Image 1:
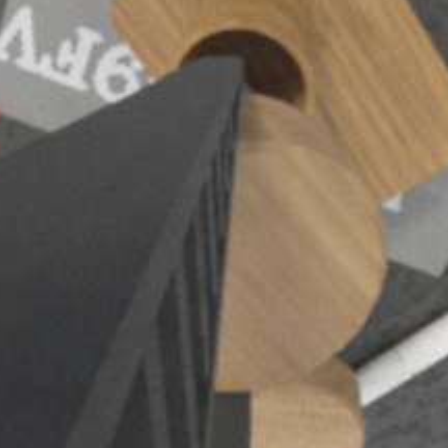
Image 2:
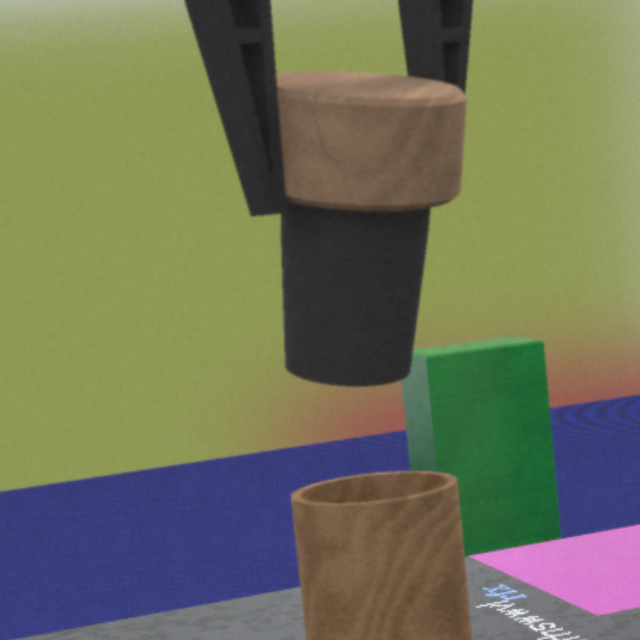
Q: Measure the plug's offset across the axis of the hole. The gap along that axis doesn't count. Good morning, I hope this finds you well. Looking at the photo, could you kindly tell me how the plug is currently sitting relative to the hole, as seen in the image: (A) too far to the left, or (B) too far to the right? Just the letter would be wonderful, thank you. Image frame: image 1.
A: A

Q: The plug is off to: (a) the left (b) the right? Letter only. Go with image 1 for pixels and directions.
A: a

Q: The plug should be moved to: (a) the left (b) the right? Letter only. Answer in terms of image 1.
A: b

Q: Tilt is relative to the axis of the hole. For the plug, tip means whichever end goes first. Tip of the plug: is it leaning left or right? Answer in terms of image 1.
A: Left.

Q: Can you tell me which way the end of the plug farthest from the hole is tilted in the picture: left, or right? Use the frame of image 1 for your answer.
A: Right
